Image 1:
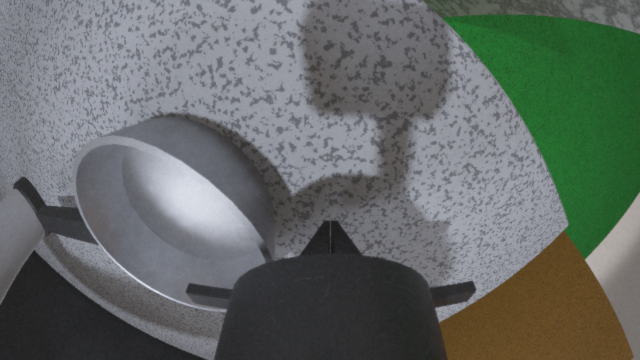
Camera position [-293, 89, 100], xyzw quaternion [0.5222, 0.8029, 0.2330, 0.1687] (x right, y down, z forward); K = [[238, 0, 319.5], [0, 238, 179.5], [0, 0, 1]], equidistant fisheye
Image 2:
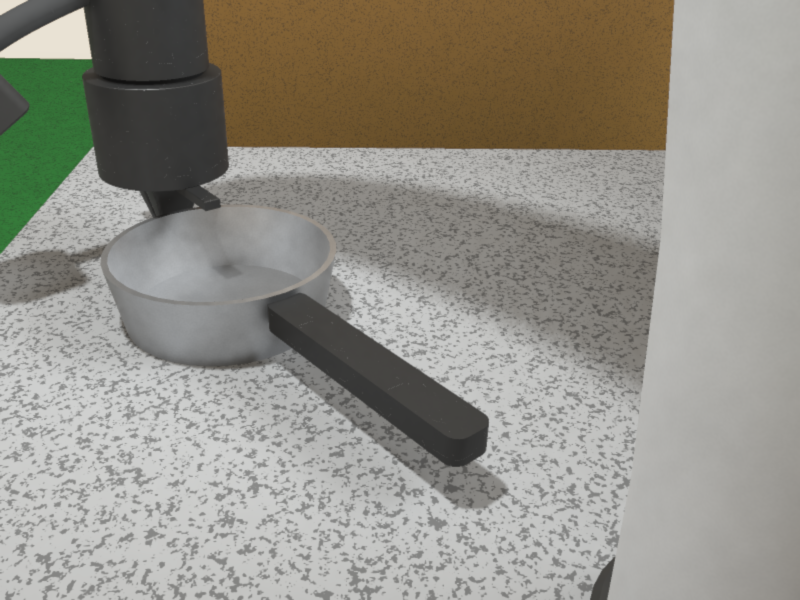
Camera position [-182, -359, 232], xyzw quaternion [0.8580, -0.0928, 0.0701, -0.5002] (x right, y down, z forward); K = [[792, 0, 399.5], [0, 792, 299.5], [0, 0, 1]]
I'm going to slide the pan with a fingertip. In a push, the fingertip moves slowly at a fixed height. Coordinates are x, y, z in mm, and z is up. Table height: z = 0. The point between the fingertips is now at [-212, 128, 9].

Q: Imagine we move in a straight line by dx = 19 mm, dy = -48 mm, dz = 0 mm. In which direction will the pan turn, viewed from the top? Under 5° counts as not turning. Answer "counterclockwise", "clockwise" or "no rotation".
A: no rotation

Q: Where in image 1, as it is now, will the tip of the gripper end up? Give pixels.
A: [237, 219]

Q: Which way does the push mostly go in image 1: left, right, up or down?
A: left
